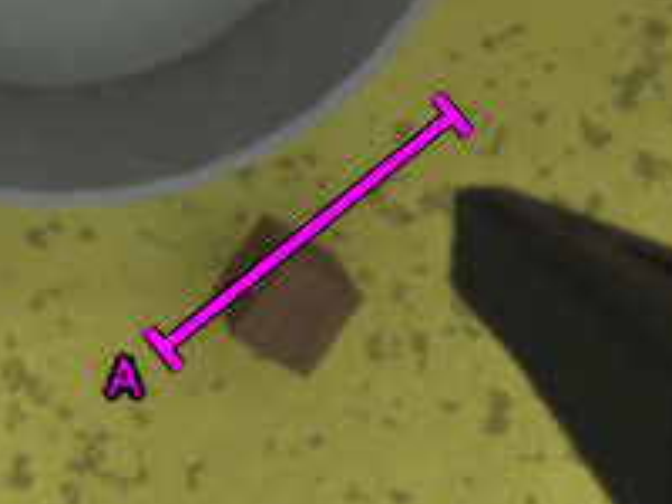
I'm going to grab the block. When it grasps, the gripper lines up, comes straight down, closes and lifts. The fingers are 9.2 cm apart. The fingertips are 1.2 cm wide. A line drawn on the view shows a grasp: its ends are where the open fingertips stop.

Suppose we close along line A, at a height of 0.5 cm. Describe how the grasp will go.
It's held firmly, and lifts cleanly.
